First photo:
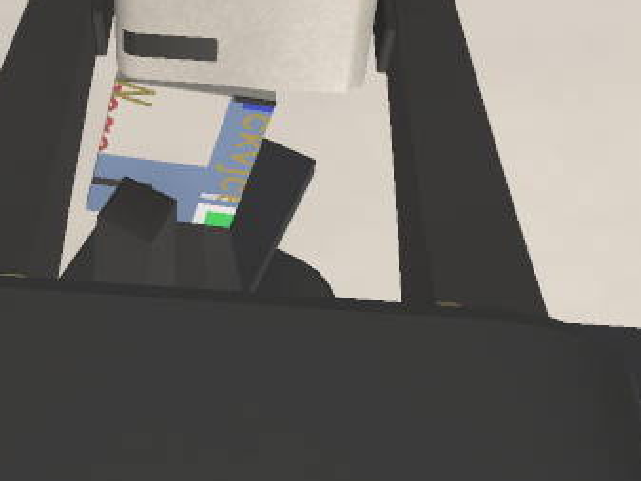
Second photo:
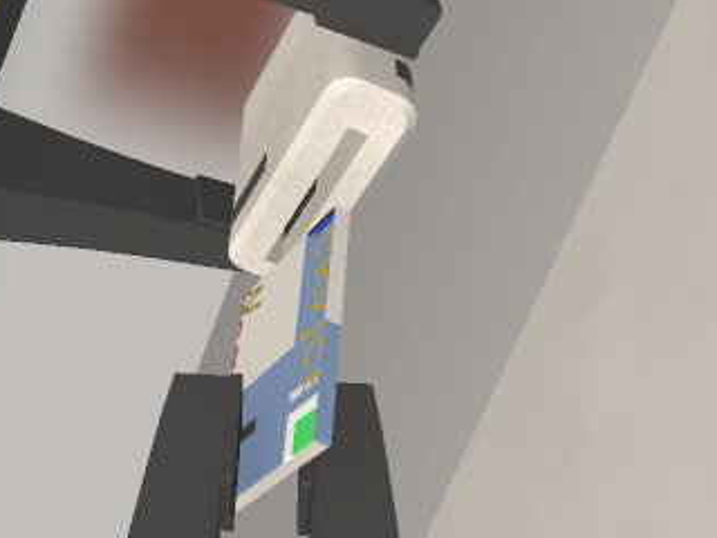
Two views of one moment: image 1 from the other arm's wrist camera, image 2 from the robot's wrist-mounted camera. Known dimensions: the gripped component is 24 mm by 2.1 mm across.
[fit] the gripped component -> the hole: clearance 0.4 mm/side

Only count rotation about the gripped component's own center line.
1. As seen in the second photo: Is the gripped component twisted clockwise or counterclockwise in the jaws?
Clockwise
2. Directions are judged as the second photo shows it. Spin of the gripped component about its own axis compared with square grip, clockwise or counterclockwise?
Clockwise
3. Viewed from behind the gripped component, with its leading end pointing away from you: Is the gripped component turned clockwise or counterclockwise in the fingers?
Clockwise
